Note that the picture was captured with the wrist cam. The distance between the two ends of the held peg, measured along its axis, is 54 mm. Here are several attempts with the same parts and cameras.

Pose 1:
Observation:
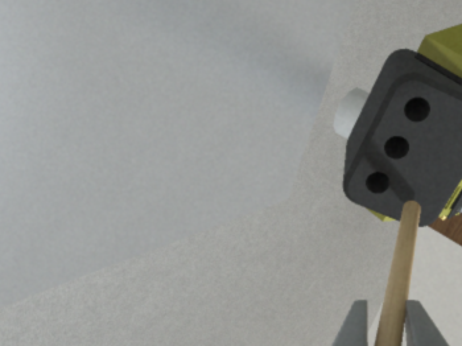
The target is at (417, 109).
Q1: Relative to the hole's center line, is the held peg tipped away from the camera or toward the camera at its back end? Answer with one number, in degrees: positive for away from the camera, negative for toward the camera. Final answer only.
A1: -5

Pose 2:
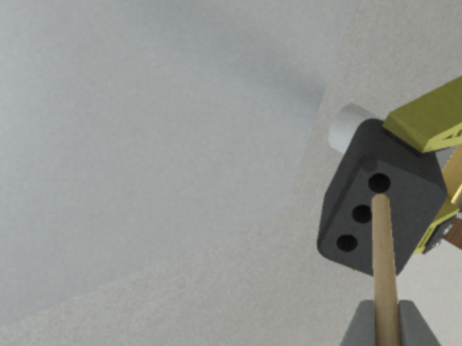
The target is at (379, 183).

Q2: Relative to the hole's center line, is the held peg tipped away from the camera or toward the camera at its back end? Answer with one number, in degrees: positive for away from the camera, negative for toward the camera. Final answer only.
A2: 0

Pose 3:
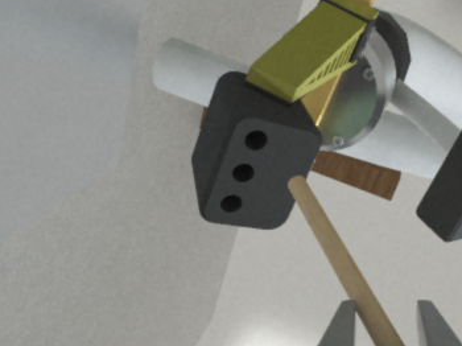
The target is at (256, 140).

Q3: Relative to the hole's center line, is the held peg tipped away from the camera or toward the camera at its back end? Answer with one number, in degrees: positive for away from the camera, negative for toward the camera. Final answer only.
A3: 4

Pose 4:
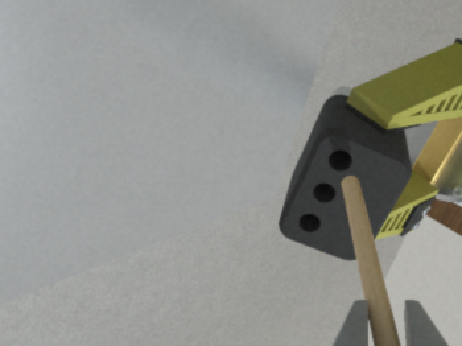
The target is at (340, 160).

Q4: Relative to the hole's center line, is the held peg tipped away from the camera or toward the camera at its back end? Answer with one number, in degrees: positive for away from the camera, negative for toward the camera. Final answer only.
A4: 6

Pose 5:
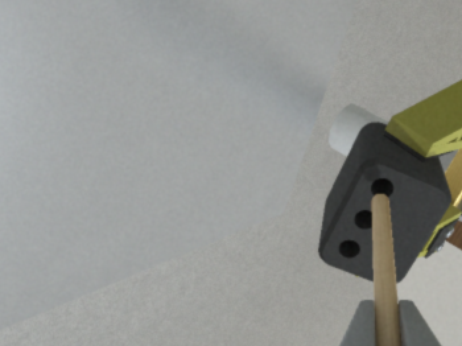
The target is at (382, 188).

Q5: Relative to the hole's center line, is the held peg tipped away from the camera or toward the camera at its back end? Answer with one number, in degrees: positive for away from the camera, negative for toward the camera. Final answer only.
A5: 0

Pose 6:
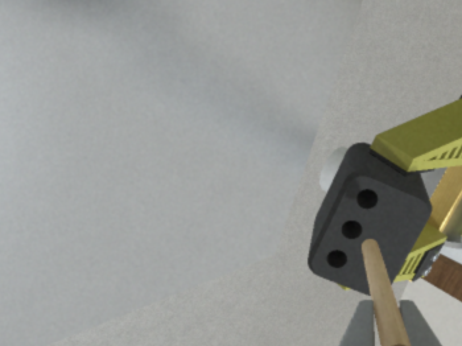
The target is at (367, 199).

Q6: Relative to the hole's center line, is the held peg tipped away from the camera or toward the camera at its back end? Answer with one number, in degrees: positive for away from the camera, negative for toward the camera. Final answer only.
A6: -13

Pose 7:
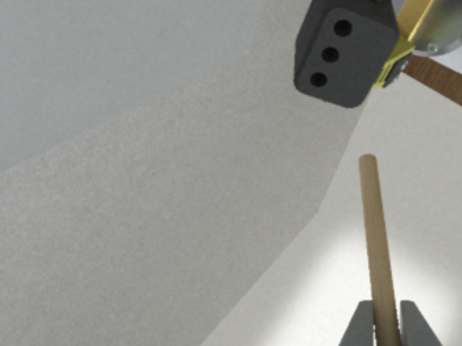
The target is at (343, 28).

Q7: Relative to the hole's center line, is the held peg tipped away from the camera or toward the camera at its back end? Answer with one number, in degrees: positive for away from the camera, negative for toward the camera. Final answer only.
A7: 0

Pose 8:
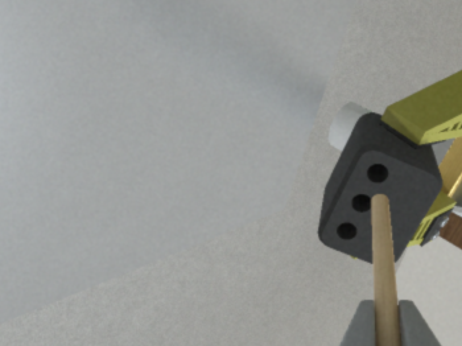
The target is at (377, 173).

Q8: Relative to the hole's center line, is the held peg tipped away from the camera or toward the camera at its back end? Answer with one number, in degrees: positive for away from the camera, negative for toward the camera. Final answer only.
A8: 0
